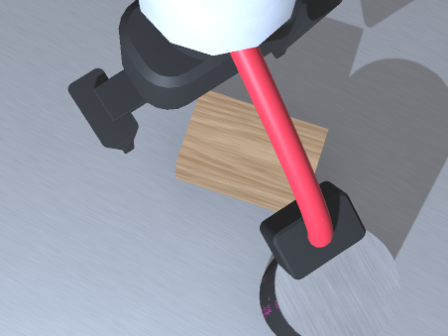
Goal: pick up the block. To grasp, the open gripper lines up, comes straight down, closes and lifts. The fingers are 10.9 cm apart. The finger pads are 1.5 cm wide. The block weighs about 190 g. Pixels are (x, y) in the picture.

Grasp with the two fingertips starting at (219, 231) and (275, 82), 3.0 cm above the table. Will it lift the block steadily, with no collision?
Yes.
